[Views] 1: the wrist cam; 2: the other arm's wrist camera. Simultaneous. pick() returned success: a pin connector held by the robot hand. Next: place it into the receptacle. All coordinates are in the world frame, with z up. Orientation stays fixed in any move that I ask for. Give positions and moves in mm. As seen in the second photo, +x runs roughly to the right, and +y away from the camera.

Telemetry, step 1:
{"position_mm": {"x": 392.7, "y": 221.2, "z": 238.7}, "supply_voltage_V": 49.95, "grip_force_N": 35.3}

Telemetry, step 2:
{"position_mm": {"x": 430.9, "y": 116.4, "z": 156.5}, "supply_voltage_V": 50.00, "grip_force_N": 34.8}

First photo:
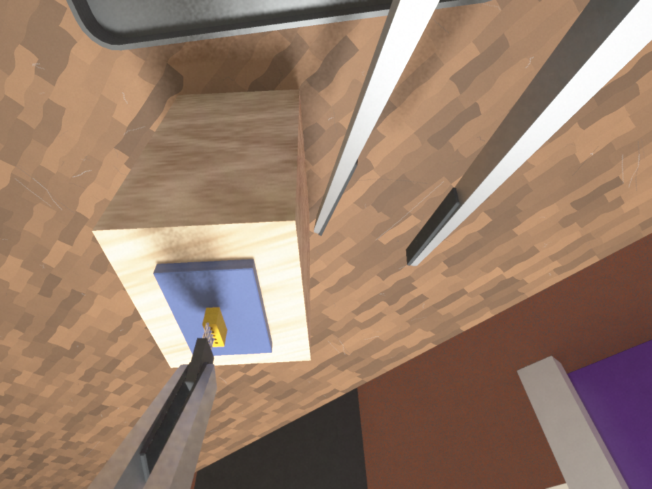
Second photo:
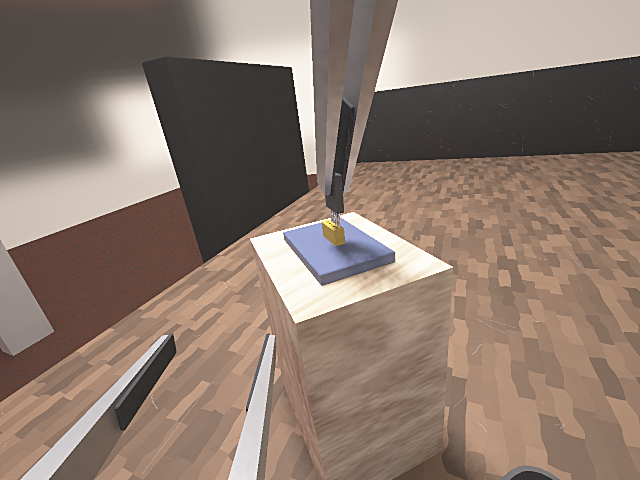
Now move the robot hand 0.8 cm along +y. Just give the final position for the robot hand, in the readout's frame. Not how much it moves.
{"x": 430.9, "y": 124.4, "z": 156.5}
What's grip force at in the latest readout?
34.8 N
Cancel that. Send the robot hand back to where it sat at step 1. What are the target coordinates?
{"x": 392.7, "y": 221.2, "z": 238.7}
